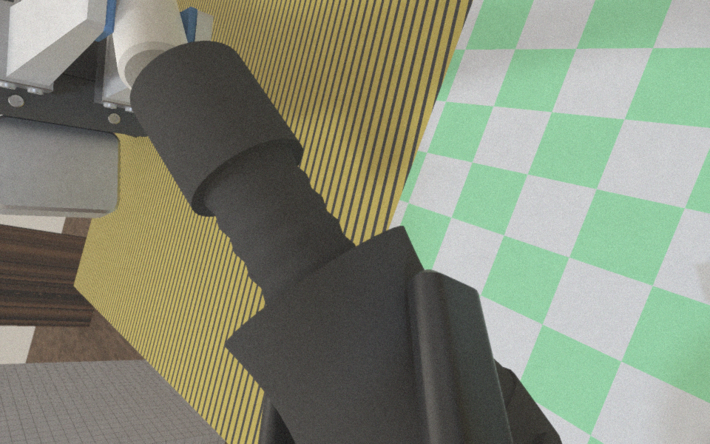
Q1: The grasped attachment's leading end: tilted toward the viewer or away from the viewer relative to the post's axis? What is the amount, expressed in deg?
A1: Toward, 9°
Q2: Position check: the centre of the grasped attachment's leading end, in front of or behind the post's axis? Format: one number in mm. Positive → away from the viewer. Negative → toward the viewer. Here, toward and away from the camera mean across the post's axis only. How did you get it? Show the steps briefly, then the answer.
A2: Leading end at (190, 87), post at (158, 75)
Gap along the axis ≈ 8.1 mm
Pushed straight on, it lands at (183, 59)
Its miss has a component of 13.3 px toward the viewer
Scale that way ≈ 4.04 px/mm
Offset = 13.3 / 4.04 = 3.3 mm
Answer: -3.3
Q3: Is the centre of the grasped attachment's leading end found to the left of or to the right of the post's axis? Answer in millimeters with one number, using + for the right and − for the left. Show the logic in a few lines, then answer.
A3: Leading end at (190, 87), post at (158, 75)
Gap along the axis ≈ 8.1 mm
Pushed straight on, it lands at (183, 59)
Its miss has a component of 27.6 px to the right
Scale that way ≈ 5.14 px/mm
Offset = 27.6 / 5.14 = 5.4 mm
Answer: 5.4
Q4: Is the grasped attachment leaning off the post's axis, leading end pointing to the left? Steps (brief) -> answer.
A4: Leading end at (190, 87)
50 mm back along its center line: (328, 299)
If it were straight, that would be at (250, 324)
The difference has a component of 87.9 px to the right
At about 6.26 px/mm, that's 87.9 / 6.26 = 14.0 mm
Its back end leans asin(14.0 / 50) = 16° that way, so its leading end points to the left
Answer: Yes
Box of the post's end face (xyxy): [124, 49, 190, 98]
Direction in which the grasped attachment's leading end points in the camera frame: [-0.56, -0.81, 0.19]
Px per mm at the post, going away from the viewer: 4.0
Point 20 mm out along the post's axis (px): (174, 148)
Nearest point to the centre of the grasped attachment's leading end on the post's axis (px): (164, 102)
